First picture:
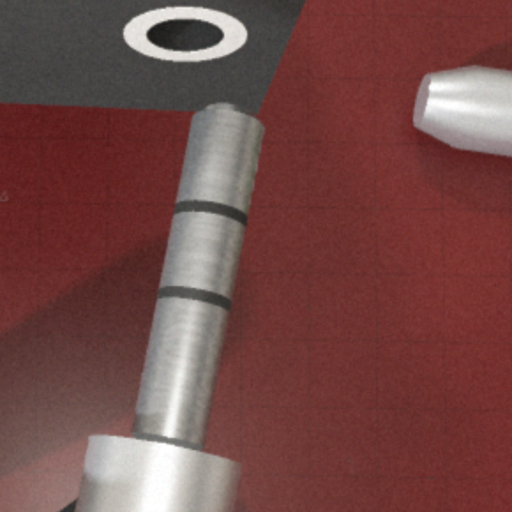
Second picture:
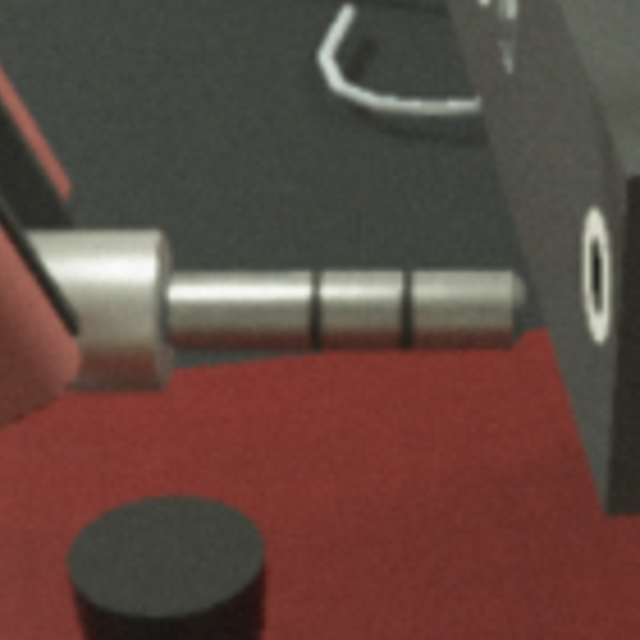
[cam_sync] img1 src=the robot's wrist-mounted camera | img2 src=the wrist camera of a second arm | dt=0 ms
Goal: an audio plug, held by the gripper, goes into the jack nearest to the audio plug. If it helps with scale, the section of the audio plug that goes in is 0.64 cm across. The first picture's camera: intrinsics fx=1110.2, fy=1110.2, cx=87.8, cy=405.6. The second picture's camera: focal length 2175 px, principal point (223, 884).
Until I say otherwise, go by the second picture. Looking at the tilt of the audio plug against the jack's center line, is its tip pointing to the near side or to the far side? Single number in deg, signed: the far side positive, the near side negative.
-7
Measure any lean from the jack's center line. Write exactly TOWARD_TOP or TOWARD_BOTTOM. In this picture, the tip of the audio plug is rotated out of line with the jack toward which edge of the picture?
TOWARD_BOTTOM
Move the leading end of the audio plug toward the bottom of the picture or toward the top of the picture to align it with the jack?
Up
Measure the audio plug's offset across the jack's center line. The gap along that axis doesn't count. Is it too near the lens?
Yes
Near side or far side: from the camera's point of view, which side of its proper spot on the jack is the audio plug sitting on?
Near side
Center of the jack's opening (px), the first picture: (185, 35)
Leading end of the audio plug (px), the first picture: (230, 114)
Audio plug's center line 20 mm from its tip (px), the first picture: (187, 336)
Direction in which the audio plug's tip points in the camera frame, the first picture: [0.19, -0.97, 0.11]
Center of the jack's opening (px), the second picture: (597, 276)
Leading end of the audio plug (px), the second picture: (522, 311)
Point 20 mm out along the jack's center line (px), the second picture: (360, 298)
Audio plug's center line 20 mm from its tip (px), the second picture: (282, 312)
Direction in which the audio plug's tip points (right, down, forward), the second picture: [0.99, 0.02, -0.11]
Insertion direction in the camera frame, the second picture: [1.00, -0.09, -0.01]
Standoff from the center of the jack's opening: 6.9 mm
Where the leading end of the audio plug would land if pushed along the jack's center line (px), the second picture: (606, 303)
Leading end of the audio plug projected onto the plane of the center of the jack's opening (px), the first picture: (232, 37)
